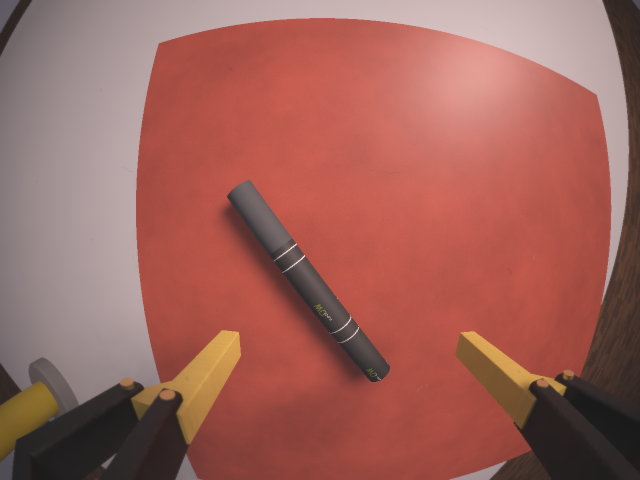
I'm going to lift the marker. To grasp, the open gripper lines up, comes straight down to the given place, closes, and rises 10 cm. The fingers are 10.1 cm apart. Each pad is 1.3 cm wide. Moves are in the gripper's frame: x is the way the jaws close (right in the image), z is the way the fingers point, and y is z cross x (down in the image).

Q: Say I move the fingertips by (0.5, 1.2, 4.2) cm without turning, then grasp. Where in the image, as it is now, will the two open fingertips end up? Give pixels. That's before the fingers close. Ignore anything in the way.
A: (269, 331) and (431, 332)

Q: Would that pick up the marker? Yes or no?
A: Yes

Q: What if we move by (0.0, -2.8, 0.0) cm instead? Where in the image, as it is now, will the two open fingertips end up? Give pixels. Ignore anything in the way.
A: (236, 284) and (467, 288)
